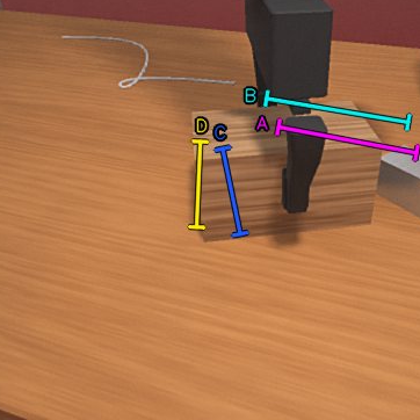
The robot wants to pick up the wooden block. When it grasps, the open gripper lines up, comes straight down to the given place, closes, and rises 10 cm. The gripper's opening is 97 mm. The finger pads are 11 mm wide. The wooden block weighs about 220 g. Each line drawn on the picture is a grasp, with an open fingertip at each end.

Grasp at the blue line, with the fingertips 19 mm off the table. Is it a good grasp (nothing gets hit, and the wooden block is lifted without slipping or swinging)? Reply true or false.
true
